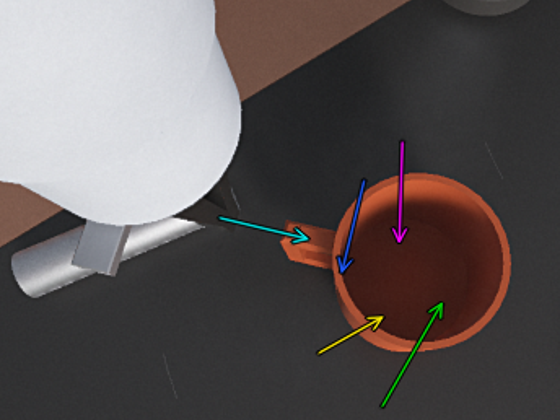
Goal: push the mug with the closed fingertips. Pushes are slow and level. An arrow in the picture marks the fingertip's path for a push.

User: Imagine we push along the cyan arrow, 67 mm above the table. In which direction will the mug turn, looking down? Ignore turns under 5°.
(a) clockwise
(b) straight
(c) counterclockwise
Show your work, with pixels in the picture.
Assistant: The push goes from (219, 217) to (307, 238).
In the picture, it goes mostly right.
The center of mass is at (399, 270). Projected to the push's height, it's at (405, 262).
The push's line passes through the center of mass.
Pushing right, through the center of mass, slides it with almost no turn.
Answer: b
